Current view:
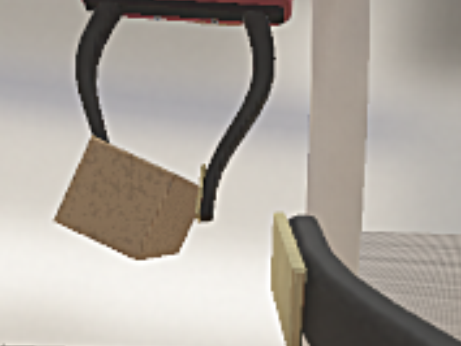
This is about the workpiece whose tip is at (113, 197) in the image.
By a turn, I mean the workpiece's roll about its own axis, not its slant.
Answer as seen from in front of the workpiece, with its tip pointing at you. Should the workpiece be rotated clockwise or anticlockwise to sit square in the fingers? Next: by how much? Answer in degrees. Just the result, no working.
anticlockwise, 19°
